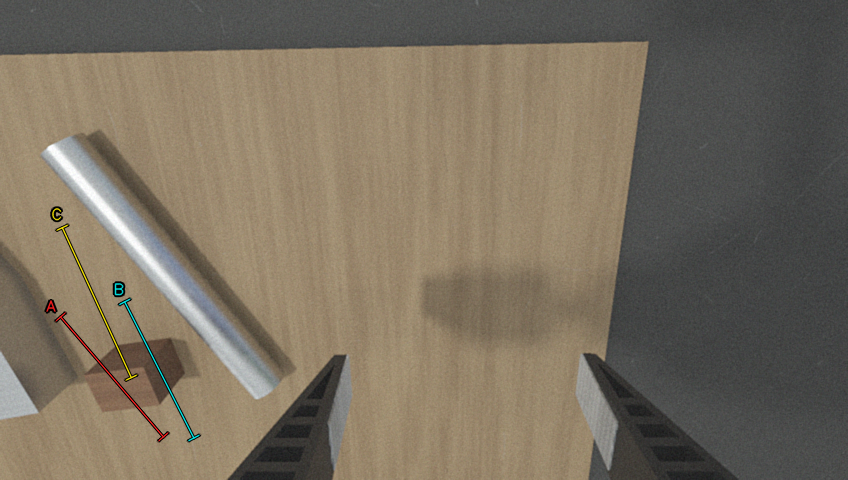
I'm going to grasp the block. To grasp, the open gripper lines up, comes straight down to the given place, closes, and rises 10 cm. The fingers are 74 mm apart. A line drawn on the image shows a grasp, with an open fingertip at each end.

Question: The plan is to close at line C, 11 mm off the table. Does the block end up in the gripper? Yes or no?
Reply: No

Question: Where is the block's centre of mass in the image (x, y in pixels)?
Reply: [137, 373]
